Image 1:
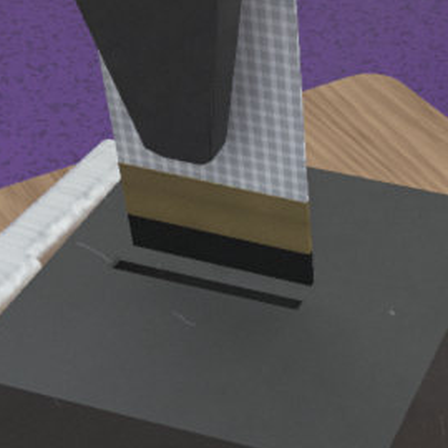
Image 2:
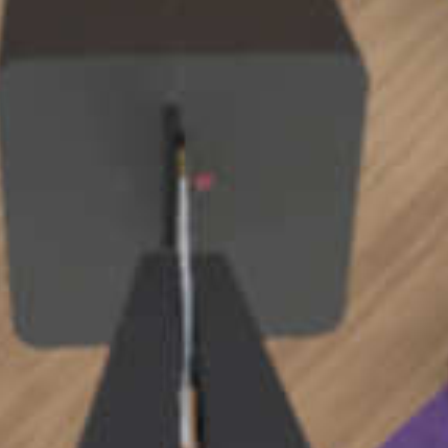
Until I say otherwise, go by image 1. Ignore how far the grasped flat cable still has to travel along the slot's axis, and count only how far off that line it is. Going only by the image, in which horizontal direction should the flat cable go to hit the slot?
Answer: Leftward
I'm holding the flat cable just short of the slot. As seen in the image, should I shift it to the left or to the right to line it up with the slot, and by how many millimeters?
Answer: To the left, 1.7 mm
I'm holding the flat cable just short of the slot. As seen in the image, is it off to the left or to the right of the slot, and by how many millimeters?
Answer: To the right, 1.7 mm
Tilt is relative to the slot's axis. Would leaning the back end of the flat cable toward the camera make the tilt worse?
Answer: Yes
